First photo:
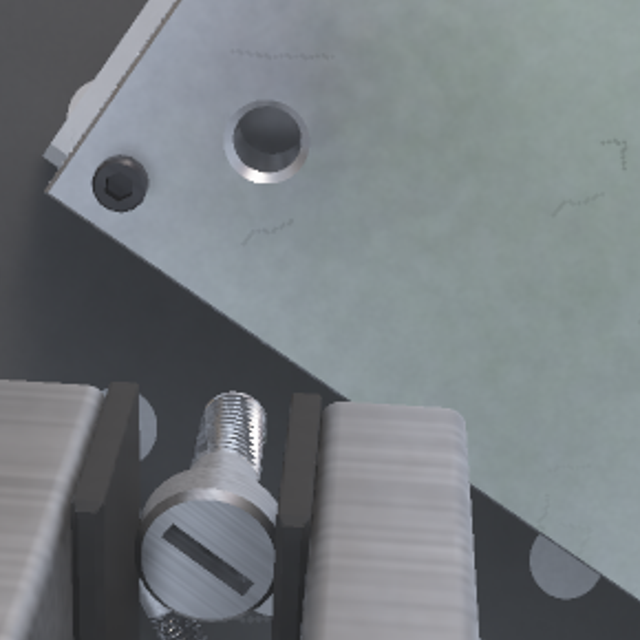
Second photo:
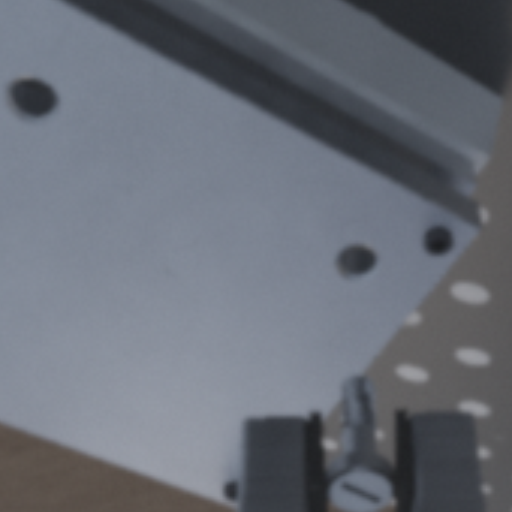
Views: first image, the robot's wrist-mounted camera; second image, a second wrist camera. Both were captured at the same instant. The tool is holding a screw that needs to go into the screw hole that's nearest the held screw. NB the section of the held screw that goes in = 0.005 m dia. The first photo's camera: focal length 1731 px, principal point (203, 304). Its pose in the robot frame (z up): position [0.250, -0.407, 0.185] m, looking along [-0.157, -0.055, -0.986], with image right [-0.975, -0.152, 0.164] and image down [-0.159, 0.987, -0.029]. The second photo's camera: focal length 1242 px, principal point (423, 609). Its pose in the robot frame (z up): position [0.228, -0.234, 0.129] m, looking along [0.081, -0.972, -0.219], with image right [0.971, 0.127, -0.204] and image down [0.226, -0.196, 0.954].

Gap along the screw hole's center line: 0.040 m
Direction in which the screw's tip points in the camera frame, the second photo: [-0.05, -0.81, 0.58]
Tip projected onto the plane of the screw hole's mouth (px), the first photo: (273, 245)
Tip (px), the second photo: (358, 385)
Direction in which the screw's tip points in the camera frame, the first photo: [0.10, -0.35, 0.93]
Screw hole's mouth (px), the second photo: (358, 263)
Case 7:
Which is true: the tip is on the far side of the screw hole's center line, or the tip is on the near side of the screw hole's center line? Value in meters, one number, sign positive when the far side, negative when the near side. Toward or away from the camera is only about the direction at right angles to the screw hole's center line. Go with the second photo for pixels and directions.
-0.010
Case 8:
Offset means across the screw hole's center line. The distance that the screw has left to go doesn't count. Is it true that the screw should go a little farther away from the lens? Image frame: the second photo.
Yes
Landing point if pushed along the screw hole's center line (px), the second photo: (350, 213)
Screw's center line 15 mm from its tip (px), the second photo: (360, 461)
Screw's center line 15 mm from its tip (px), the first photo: (216, 516)
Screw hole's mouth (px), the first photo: (266, 142)
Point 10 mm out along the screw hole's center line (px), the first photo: (258, 172)
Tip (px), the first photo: (234, 421)
